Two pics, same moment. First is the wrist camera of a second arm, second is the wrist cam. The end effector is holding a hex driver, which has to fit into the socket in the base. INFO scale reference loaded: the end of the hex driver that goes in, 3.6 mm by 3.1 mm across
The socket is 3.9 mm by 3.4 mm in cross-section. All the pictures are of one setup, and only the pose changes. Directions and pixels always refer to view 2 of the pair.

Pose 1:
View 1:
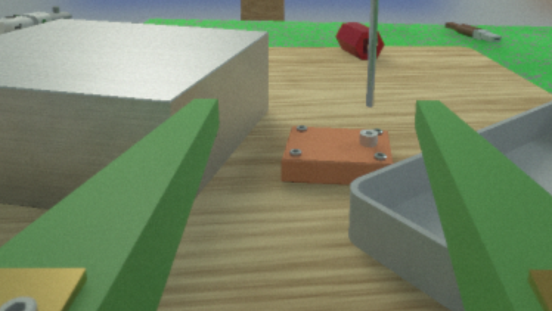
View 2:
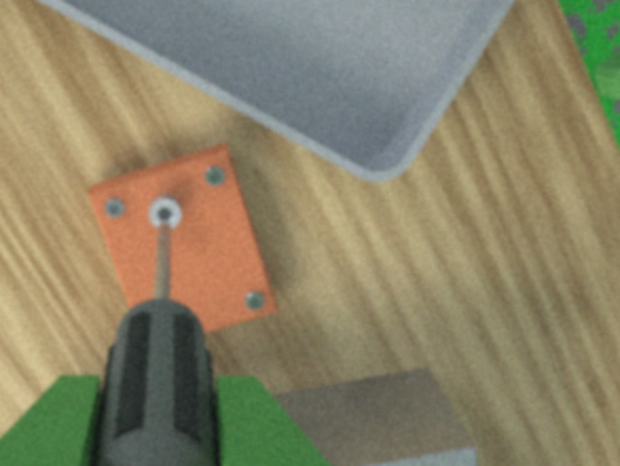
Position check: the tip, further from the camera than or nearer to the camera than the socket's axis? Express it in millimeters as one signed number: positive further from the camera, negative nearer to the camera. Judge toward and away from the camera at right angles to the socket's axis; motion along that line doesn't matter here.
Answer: 0

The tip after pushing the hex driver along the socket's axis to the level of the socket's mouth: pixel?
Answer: (165, 215)

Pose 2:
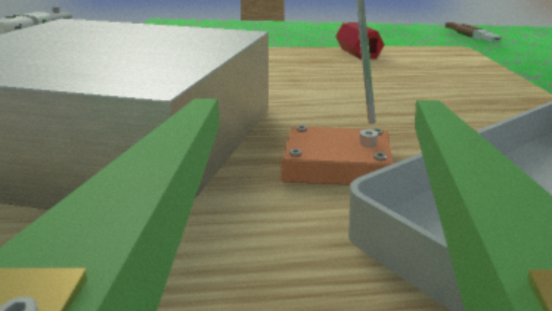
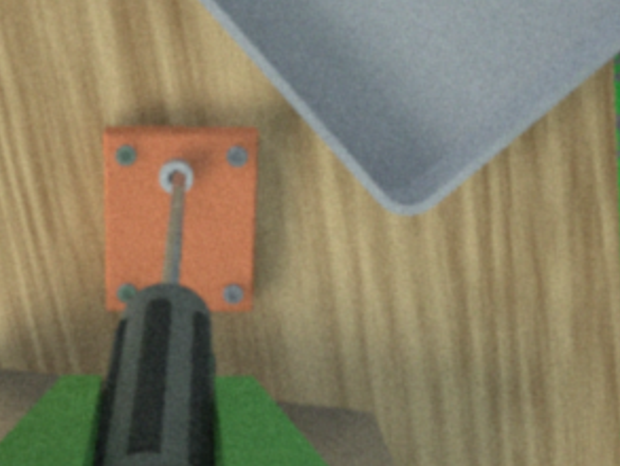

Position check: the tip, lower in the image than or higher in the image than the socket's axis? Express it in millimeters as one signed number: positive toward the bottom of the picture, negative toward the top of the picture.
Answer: -1

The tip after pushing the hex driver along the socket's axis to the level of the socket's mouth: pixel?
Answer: (179, 173)

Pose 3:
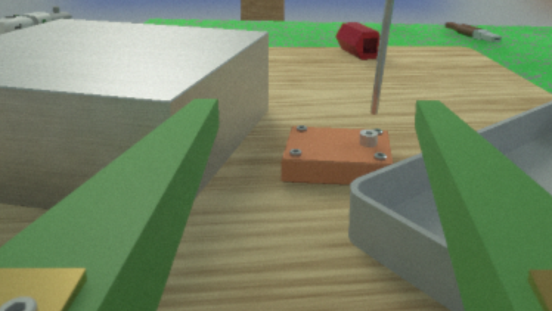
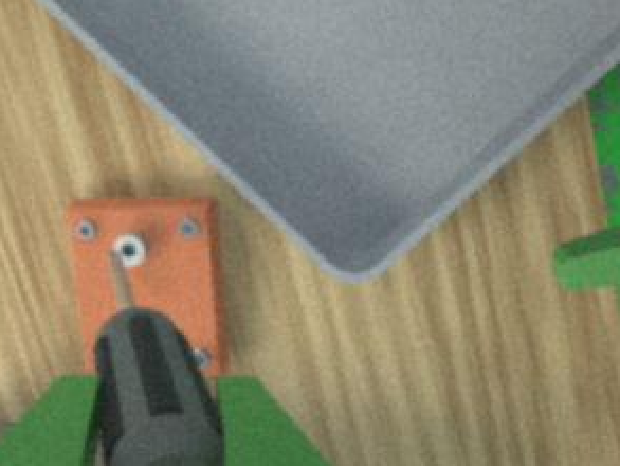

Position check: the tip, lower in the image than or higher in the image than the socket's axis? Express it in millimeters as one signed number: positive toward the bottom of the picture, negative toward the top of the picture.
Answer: -2

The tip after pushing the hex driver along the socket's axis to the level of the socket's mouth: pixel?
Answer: (124, 244)

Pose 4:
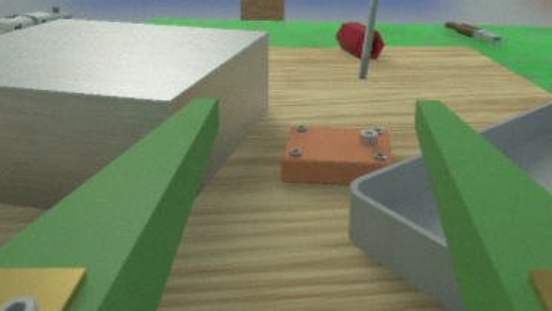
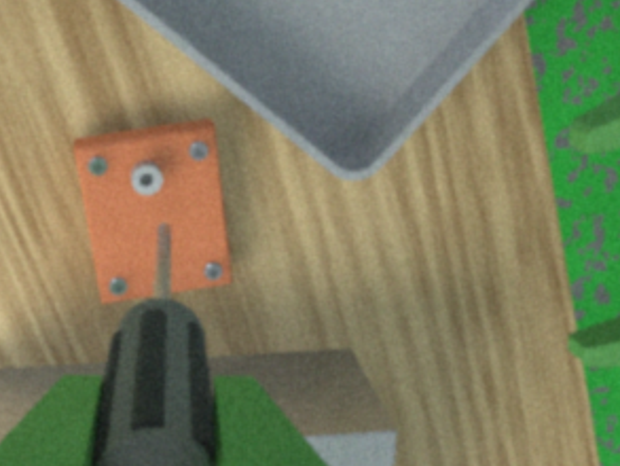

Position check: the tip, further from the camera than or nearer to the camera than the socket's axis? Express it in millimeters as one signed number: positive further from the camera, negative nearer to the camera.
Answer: 4

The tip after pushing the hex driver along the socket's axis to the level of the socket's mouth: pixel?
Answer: (155, 193)

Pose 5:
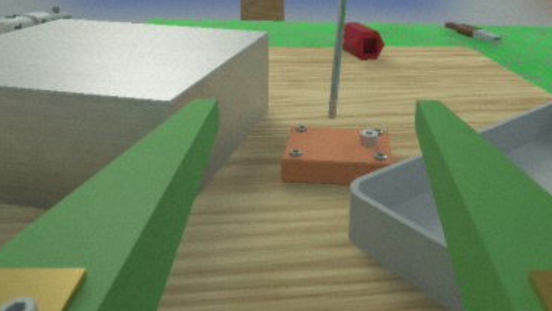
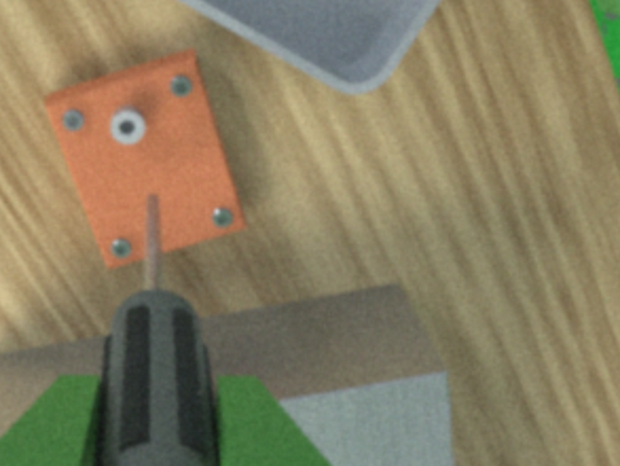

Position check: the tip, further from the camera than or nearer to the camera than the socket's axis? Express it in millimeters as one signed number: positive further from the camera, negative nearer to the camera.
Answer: 16

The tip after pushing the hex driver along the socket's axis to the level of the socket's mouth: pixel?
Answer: (152, 189)
